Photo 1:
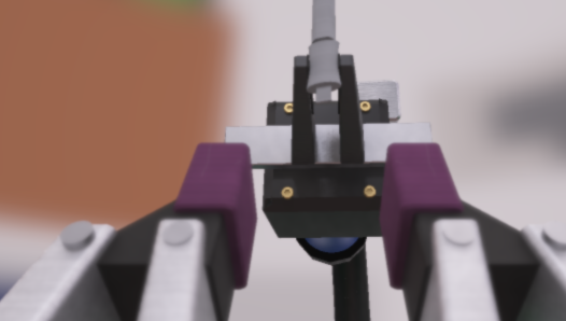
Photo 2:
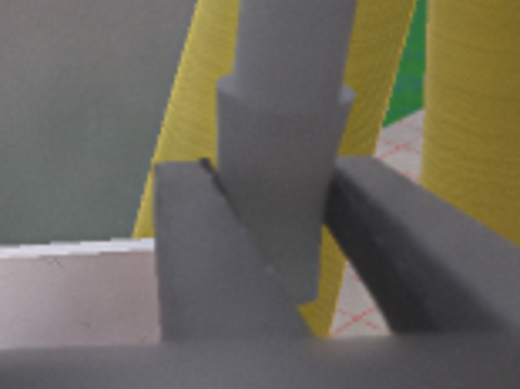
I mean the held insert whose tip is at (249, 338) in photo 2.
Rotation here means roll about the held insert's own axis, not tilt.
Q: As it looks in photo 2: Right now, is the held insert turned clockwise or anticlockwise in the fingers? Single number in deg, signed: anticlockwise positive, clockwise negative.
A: -10
